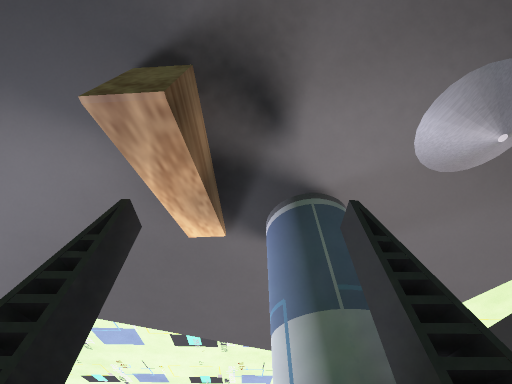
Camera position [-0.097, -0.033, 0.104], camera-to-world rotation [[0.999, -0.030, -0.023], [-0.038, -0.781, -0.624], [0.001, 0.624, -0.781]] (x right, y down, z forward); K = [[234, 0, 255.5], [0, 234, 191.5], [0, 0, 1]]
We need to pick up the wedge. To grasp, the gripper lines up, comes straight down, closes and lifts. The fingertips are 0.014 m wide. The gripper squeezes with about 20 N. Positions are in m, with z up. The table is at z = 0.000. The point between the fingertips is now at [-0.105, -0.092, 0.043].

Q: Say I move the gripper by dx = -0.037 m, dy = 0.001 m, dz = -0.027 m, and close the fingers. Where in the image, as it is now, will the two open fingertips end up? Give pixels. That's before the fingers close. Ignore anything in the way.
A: [77, 172] and [244, 173]

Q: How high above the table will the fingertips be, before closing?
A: 0.017 m

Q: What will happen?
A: It's held firmly, and lifts cleanly.

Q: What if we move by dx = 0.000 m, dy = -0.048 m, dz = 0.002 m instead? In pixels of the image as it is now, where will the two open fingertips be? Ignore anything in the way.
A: [170, 288] and [325, 289]

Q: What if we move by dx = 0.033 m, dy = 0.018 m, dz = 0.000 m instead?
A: [222, 168] and [464, 170]
